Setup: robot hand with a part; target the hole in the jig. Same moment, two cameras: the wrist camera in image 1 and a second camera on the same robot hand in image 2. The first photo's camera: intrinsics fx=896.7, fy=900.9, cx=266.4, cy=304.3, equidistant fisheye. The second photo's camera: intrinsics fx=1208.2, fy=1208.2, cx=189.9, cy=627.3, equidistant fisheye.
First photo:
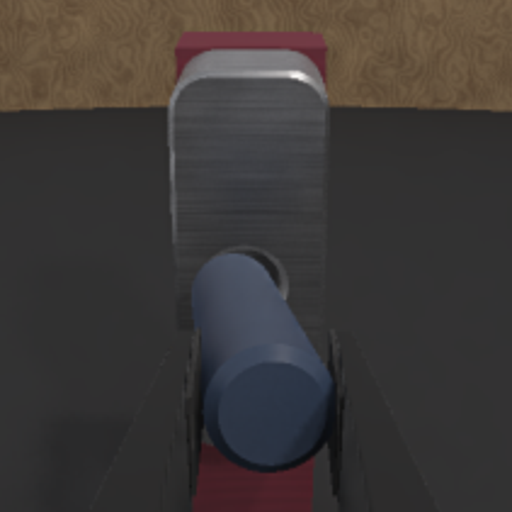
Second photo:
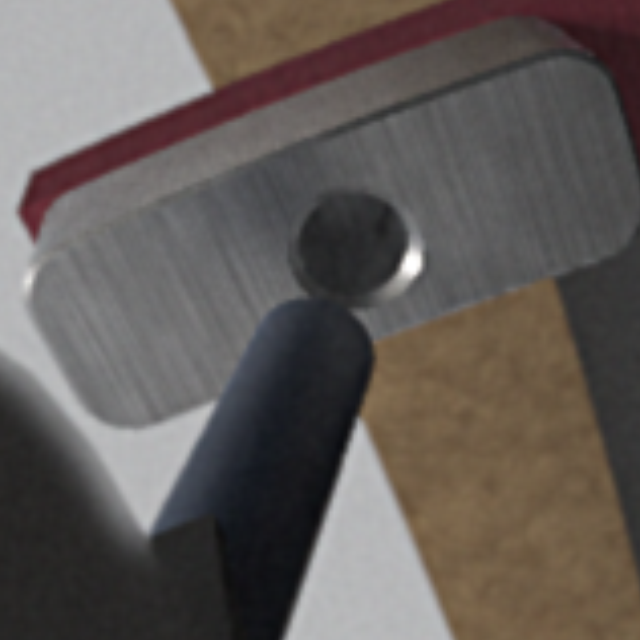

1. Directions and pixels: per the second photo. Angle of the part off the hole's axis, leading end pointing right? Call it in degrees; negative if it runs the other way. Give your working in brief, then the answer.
Leading end at (316, 348)
50 mm back along its center line: (238, 530)
If it were straight, that would be at (352, 535)
The difference has a component of 109.1 px left
At about 8.29 px/mm, that's 109.1 / 8.29 = 13.2 mm
Its rear end leans asin(13.2 / 50) = 15° that way, so its leading end points right
So: 15
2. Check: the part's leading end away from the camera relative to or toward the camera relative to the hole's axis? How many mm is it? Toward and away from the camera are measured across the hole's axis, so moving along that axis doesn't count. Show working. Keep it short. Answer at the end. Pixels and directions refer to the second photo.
The second photo: leading end at (316, 348), hole at (355, 249)
The first photo: leading end at (232, 293), hole at (244, 286)
Let g be the gap along the axis, d the offset away from the second photo's camera, and s the offset to the right in the second photo
s ≈ -10.2 mm
In the second photo it looks 12.9 mm out along the axis: 0.39 g + 0.92 d + 0.06 s = 12.9
In the first photo it looks 1.7 mm out along the axis: 0.43 g - 0.07 d + 0.9 s = 1.7
Solving: g = 25.9 mm, d = 3.7 mm
So: 3.7 mm away
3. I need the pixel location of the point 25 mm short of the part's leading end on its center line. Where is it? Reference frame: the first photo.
(239, 316)
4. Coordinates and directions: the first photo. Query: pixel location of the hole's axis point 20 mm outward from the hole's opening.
(242, 321)
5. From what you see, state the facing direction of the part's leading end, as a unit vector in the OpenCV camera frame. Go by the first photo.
[-0.10, -0.20, 0.97]
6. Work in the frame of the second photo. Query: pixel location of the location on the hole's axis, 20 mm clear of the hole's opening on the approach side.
(370, 295)
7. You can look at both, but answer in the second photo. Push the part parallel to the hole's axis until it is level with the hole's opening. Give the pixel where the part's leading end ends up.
(302, 281)
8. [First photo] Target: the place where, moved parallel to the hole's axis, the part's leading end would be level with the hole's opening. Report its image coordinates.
(235, 249)
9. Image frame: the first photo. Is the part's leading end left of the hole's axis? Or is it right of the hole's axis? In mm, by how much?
2.9 mm left
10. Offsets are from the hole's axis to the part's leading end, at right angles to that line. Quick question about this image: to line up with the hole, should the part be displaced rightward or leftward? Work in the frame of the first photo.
It should be displaced rightward.
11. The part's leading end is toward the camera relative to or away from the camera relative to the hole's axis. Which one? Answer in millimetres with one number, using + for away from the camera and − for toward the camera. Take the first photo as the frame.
-10.5
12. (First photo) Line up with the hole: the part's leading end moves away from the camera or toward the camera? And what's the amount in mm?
10.5 mm away
